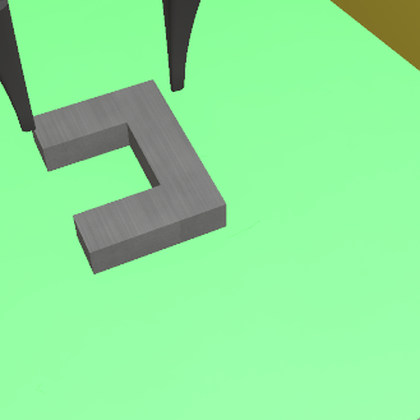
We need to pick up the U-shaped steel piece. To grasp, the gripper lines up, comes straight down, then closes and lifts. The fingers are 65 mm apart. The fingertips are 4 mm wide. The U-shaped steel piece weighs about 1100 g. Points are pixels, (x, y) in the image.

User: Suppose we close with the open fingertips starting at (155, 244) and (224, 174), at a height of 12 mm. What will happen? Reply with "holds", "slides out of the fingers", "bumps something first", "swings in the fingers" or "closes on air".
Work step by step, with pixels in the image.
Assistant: Way in: clear.
The fingers overlap it by 9 mm from their tips.
They meet a corner or a slope.
That's too steep for friction to hold.
Answer: slides out of the fingers
